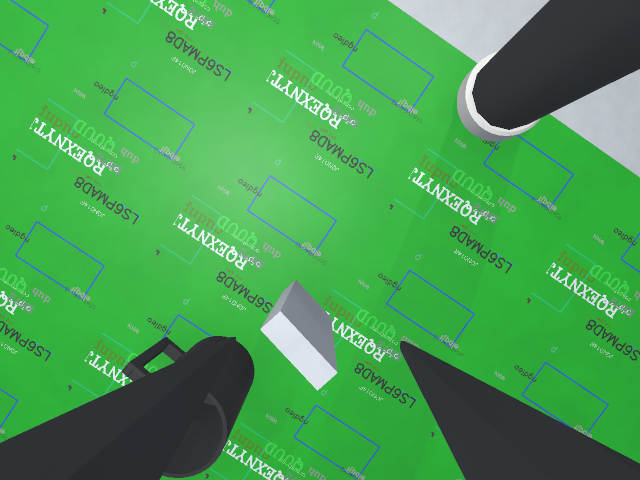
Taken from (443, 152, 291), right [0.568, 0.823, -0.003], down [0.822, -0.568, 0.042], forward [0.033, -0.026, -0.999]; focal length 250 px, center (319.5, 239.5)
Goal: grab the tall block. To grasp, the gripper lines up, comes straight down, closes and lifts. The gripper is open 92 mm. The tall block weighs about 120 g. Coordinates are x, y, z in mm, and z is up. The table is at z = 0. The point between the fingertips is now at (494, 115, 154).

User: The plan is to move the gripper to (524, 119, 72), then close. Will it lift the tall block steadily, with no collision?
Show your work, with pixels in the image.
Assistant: Open fingertips: (289, 324) and (393, 326)
Their height above the table: 72 mm
Way in: a finger hits the tall block at (282, 349).
Answer: No
